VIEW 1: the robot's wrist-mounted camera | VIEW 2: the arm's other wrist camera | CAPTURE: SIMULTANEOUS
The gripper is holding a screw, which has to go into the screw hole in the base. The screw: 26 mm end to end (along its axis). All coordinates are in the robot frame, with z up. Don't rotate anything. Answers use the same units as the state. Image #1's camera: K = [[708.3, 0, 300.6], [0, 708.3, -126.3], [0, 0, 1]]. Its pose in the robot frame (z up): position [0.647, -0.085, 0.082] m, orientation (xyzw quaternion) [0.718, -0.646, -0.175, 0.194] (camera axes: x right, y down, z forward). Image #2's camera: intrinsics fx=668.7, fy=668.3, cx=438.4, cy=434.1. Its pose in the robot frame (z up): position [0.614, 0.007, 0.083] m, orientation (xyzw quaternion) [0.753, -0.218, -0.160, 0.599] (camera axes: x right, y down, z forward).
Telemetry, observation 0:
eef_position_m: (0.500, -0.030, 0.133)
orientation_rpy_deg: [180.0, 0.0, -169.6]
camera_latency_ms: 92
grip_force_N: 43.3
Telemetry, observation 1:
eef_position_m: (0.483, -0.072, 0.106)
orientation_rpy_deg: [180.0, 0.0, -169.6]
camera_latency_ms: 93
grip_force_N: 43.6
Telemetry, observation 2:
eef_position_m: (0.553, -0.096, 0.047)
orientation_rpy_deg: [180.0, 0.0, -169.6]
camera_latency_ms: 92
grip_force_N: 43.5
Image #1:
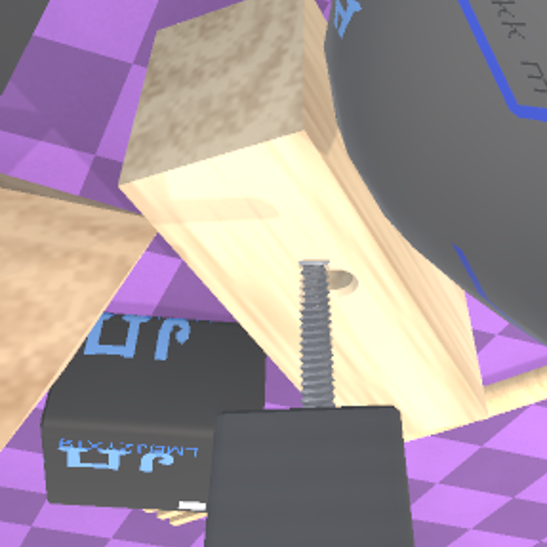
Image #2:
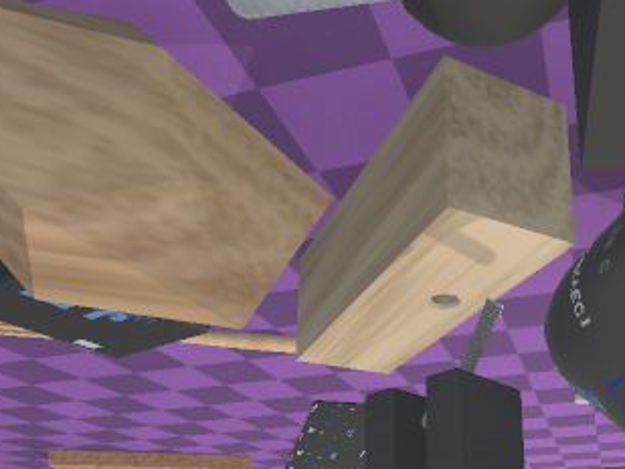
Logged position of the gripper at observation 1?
(0.483, -0.072, 0.106)
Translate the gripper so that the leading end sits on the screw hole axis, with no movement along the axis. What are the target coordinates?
(0.540, -0.100, 0.047)
